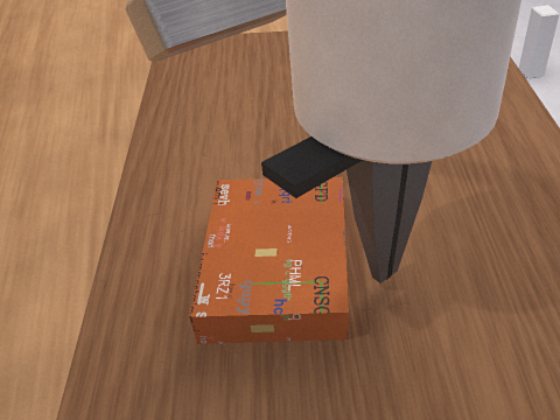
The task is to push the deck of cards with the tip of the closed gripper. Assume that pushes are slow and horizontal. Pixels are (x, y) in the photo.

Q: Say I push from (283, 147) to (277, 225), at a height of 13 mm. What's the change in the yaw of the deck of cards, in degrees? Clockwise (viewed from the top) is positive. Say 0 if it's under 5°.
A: 0
